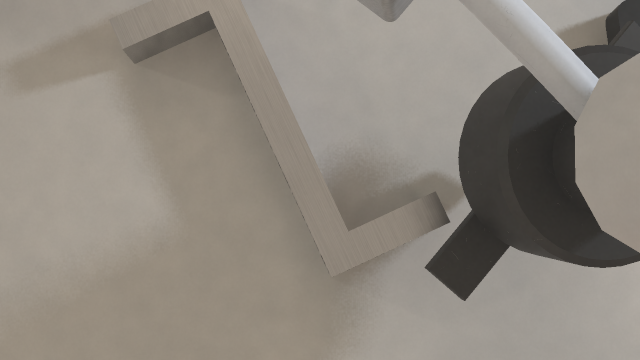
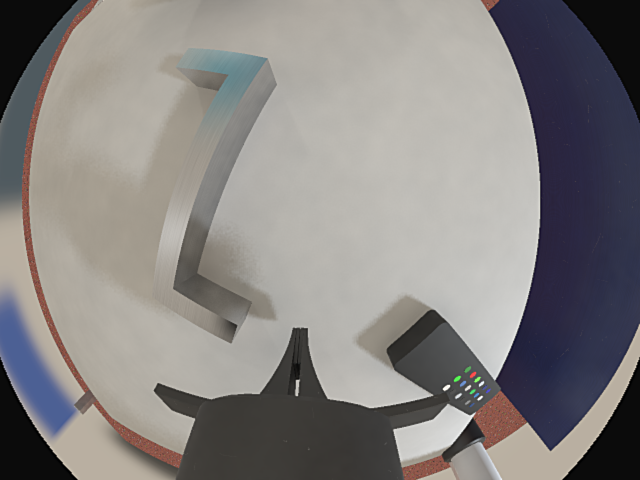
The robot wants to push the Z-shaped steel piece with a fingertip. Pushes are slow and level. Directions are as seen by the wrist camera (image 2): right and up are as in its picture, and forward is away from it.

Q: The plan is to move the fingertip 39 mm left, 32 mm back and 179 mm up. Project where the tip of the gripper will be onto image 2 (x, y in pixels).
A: (238, 47)

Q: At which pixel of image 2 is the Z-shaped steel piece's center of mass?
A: (202, 183)

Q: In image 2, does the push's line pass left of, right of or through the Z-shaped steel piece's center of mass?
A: Right of it

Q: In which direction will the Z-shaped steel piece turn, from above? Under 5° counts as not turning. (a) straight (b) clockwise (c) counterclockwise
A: c

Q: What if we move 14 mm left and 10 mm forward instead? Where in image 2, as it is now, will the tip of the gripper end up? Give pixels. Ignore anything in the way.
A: (281, 329)
